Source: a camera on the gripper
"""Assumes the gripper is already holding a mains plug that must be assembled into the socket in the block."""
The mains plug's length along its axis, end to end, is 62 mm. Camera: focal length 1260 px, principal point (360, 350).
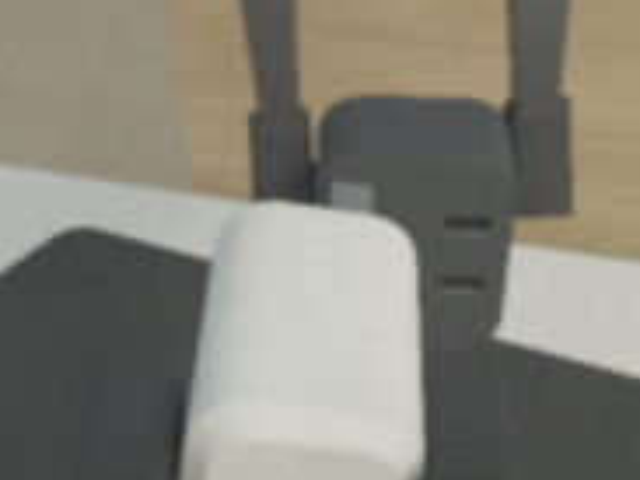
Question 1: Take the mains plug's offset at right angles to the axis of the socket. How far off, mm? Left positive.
19.7 mm

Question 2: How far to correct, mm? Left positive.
-19.7 mm

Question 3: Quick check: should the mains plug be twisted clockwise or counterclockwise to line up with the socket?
counterclockwise

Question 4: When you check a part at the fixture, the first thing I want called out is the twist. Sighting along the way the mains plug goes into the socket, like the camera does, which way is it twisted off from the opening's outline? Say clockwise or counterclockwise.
clockwise

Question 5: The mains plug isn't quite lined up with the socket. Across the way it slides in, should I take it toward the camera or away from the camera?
away

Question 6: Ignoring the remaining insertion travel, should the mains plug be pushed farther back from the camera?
Yes.
